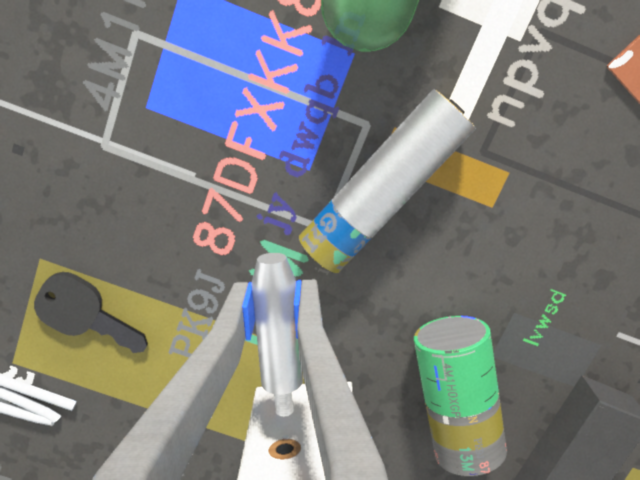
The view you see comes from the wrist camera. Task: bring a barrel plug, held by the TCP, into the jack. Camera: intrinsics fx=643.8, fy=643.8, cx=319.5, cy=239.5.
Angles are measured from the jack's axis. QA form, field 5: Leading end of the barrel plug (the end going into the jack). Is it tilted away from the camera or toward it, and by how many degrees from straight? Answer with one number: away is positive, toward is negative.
2.9°
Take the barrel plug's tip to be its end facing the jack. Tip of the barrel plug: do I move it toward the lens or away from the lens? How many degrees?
Toward the lens, 2.9°
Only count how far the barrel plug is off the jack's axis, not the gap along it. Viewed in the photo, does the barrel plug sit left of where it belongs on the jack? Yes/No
No
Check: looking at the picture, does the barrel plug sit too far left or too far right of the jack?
Too far right
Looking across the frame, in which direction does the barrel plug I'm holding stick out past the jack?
To the right.
